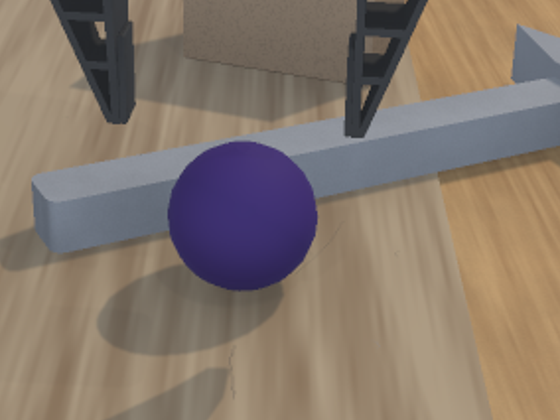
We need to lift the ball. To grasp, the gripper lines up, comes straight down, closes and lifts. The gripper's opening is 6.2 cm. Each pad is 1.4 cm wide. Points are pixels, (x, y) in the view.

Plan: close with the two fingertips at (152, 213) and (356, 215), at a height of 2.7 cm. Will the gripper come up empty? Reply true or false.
false
